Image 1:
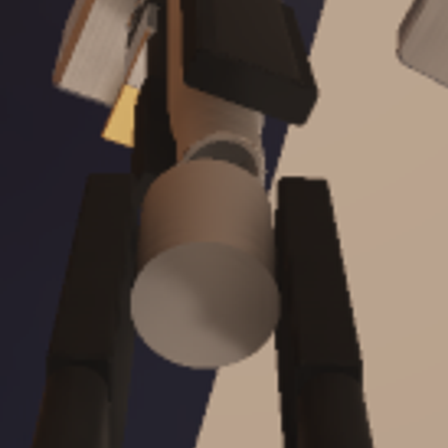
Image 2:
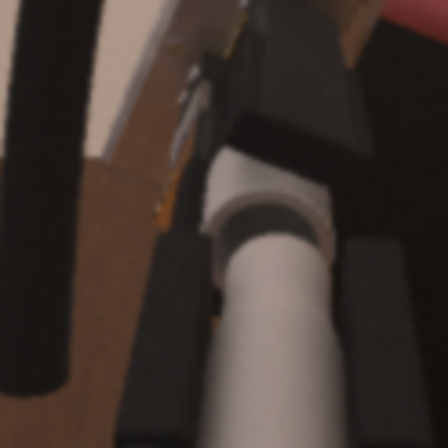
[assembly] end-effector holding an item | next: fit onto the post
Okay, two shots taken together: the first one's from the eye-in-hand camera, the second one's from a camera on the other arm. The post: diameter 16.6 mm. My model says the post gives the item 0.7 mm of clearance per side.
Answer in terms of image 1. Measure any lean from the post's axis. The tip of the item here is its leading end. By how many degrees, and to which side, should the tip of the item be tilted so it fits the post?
2.8° to the left
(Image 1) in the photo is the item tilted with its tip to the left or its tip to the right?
right
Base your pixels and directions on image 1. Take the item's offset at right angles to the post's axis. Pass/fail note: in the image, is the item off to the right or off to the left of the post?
Off to the left
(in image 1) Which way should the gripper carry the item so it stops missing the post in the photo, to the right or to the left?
It should carry it to the right.
